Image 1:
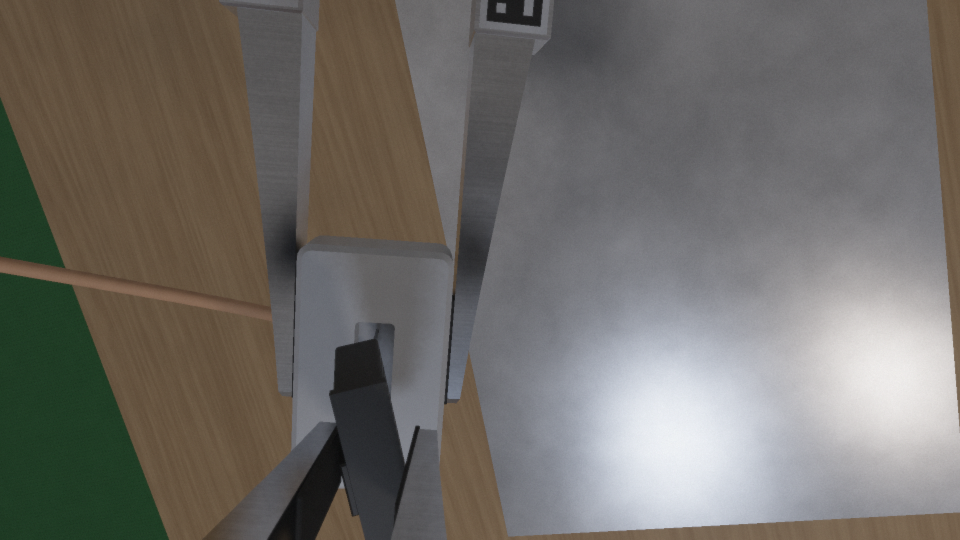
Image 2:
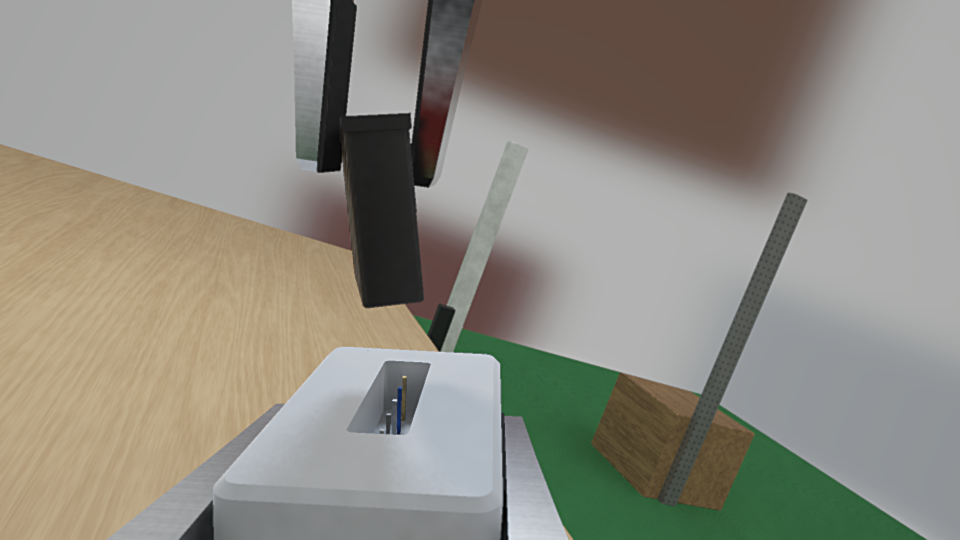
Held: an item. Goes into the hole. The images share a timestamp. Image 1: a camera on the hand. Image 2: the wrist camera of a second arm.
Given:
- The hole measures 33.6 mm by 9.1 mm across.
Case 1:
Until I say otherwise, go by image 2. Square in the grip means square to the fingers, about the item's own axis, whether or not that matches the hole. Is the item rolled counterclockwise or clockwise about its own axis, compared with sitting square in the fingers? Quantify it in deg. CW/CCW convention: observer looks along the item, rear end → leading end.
Counterclockwise, 14°
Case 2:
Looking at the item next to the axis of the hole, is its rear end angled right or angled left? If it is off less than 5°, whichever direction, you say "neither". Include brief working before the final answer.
Leading end at (384, 287)
20 mm back along its center line: (372, 162)
If it were straight, that would be at (388, 162)
The difference has a component of 16.0 px left
At about 6.48 px/mm, that's 16.0 / 6.48 = 2.5 mm
Its rear end leans asin(2.5 / 20) = 7° that way, so its leading end points right
=> Left
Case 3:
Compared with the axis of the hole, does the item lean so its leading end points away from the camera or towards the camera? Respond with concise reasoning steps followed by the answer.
If it were straight, the item would be seen about 78° from end-on
It's seen about 81° from end-on
Its rear end leans 81 - 78 = 3° away from the camera, so its leading end points towards the camera
=> Towards
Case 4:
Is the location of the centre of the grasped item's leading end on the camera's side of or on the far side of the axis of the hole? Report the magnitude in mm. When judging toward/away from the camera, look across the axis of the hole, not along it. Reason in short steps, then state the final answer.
Image 2: leading end at (384, 287), hole at (394, 392)
Image 1: leading end at (373, 417), hole at (371, 392)
Let g be the gap along the axis, d the offset away from image 2's camera, and s the offset to the right in image 2
s ≈ -2.1 mm
In image 2 it looks 16.7 mm out along the axis: 0.93 g + 0.36 d = 16.7
In image 1 it looks 4.8 mm out along the axis: 0.37 g + 0.88 d + 0.3 s = 4.8
Solving: g = 18.6 mm, d = -1.6 mm
=> Camera's side, 1.6 mm
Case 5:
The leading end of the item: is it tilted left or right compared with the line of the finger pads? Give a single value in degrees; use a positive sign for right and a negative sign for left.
+12
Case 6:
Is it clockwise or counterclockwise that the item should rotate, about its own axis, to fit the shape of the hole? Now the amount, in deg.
Clockwise, 15°
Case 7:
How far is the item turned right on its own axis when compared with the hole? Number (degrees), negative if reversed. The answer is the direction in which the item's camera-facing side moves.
+15
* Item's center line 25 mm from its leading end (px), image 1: (379, 481)
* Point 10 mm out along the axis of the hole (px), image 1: (367, 409)
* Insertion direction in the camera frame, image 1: [-0.10, -0.19, 0.98]
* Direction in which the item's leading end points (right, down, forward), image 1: [-0.22, -0.21, 0.95]
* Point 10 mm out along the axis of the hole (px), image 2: (396, 335)
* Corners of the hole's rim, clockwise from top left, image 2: (385, 360), (431, 362), (407, 435), (344, 432)
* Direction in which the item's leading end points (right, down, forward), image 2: [0.07, 0.99, 0.15]
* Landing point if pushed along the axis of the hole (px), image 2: (381, 395)
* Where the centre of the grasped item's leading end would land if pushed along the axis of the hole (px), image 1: (379, 384)
